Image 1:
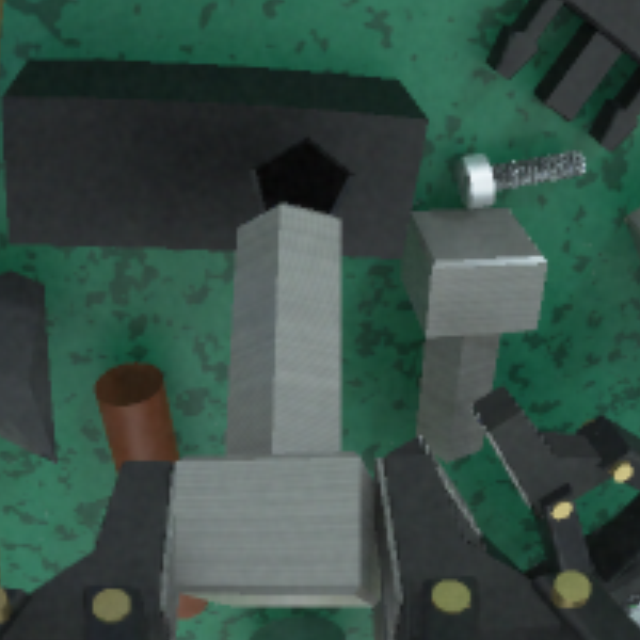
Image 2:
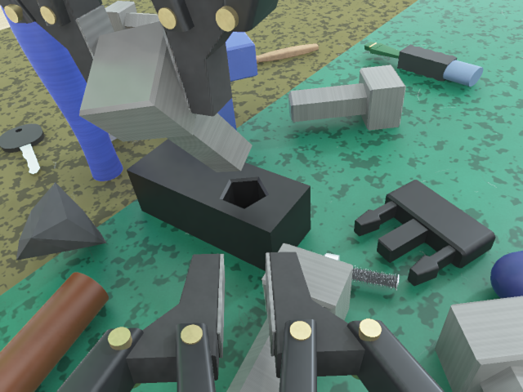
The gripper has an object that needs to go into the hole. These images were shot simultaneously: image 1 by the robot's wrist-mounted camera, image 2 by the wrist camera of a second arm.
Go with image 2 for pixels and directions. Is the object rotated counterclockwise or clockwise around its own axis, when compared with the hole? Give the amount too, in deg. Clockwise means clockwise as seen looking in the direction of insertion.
19° counterclockwise
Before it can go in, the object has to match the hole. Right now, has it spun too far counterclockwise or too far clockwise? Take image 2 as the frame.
counterclockwise
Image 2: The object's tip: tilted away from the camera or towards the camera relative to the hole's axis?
Away
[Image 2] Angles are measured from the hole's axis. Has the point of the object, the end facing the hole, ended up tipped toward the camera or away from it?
Away from it
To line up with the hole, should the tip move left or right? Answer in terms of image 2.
Right
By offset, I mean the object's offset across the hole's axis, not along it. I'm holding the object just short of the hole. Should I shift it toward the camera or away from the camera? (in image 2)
I should shift it toward the camera.
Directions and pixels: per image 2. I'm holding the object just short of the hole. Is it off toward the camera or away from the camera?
It's off away from the camera.
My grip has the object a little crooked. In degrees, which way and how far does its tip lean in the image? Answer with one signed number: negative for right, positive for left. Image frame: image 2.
-24°
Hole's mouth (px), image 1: (301, 189)
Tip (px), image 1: (292, 225)
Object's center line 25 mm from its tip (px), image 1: (288, 371)
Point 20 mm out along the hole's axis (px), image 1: (315, 240)
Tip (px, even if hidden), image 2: (232, 154)
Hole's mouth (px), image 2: (244, 191)
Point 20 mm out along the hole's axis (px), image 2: (238, 150)
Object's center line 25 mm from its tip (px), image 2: (195, 124)
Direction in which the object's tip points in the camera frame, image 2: [0.42, 0.30, 0.86]
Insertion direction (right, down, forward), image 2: [0.08, 0.74, 0.67]
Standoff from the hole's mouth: 16 mm
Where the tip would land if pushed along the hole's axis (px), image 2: (237, 187)
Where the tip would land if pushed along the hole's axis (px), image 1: (282, 185)
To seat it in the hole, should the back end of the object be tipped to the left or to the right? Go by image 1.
right
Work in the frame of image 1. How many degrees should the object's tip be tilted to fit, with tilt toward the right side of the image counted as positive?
-13°
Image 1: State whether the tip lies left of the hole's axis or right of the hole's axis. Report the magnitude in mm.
3 mm left
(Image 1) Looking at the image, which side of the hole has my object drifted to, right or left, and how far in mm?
Left, 3 mm
